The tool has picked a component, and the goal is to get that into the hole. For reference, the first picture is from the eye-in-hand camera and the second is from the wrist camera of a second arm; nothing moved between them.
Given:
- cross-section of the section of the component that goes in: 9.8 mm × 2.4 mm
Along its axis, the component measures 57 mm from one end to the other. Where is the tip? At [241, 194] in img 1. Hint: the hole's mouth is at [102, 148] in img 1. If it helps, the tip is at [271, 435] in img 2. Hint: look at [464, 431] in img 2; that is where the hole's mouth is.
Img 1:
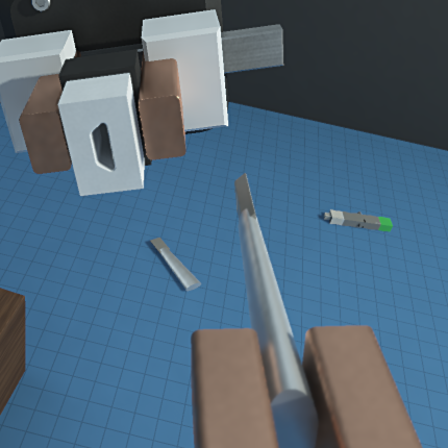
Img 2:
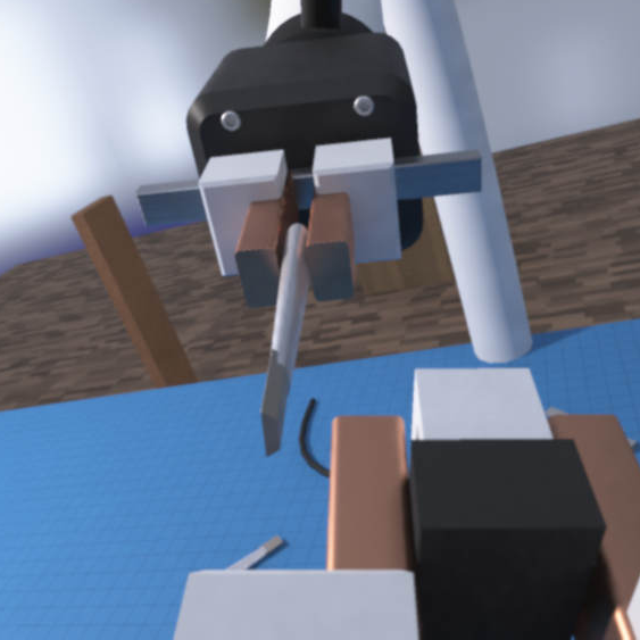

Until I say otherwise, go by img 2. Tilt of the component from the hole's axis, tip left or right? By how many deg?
0°

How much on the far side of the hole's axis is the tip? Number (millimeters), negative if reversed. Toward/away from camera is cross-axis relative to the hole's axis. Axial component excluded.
9.5

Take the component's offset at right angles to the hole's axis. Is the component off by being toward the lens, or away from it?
Away from the lens, 9.5 mm.

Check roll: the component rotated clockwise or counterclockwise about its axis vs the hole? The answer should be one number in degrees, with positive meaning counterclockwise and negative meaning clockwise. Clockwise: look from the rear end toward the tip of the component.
0

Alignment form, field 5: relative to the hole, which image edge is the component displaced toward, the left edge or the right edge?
Left edge

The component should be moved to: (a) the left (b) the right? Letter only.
b
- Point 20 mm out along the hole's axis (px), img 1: [93, 196]
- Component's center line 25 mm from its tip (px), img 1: [257, 269]
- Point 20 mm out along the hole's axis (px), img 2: [447, 341]
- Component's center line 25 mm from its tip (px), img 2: [286, 337]
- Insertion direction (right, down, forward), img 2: [-0.01, 0.56, -0.83]
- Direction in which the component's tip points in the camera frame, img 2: [-0.01, 0.56, -0.83]
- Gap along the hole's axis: 9.2 mm
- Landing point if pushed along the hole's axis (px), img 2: [264, 482]
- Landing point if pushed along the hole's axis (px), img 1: [236, 172]

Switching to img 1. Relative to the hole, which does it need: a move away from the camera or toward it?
toward

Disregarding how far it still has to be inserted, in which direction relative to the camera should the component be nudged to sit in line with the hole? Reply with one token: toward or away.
toward
